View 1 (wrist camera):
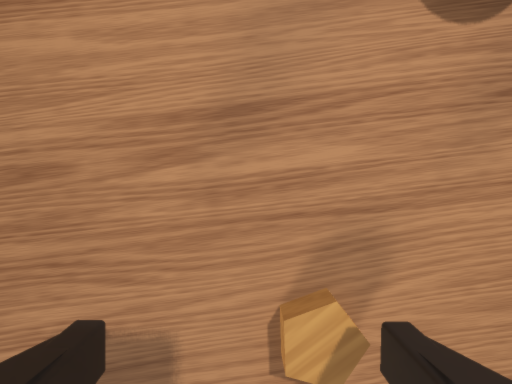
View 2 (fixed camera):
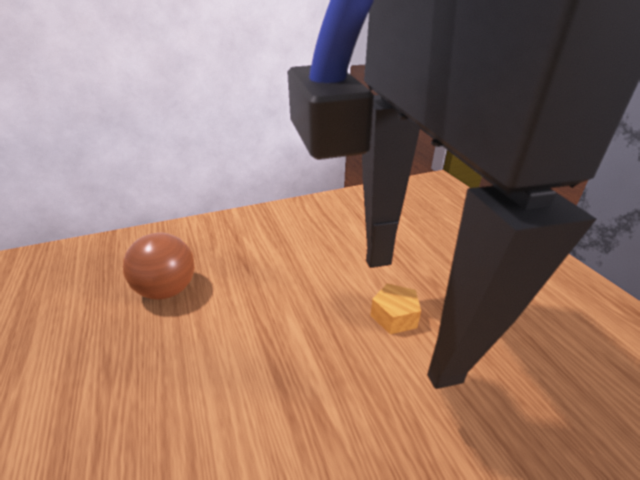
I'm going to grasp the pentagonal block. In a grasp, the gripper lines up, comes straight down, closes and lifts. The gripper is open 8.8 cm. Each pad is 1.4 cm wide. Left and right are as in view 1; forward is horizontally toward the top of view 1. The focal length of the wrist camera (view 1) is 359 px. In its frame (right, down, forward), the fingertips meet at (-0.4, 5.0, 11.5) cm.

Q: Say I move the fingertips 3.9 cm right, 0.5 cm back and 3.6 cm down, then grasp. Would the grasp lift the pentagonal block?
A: Yes.

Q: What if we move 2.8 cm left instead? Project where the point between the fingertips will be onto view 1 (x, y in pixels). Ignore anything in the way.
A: (155, 347)

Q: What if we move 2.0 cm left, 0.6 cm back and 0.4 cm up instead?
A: (178, 372)

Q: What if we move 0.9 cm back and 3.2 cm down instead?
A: (245, 331)

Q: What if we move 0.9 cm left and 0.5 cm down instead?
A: (218, 340)

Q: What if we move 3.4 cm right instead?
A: (349, 345)
